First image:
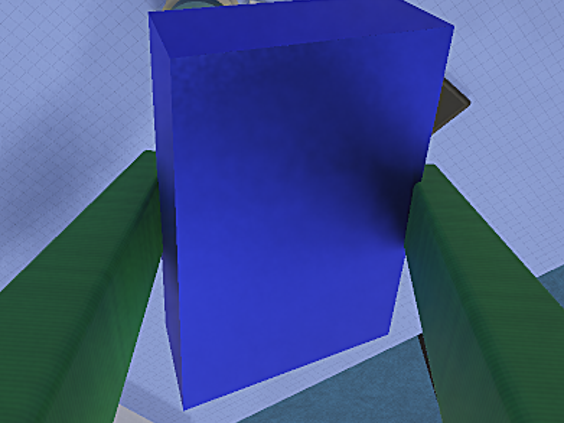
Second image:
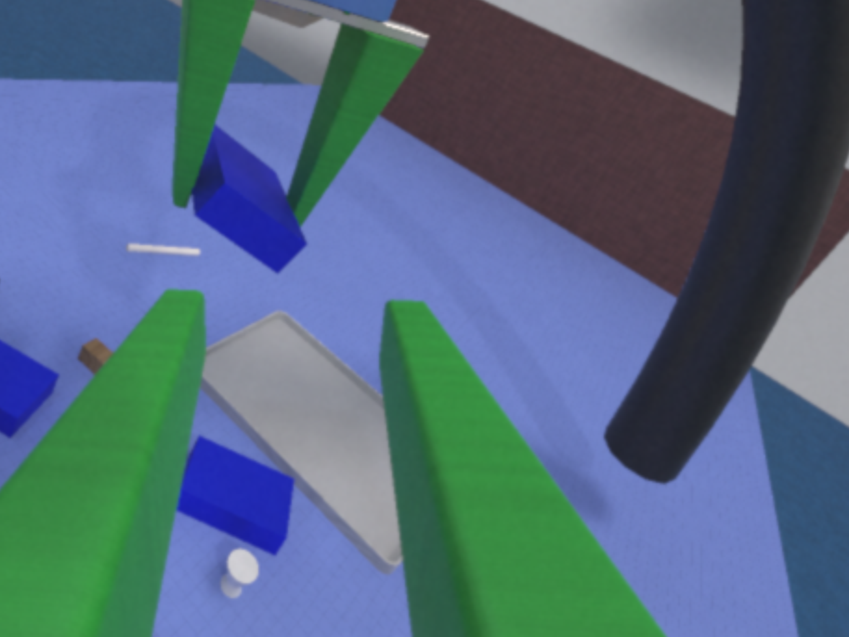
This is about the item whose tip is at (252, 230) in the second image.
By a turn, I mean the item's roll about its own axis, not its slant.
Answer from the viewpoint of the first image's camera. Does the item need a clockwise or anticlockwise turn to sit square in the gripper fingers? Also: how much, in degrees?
Clockwise, 24.8 degrees
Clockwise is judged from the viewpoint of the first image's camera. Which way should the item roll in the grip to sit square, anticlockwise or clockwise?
Clockwise
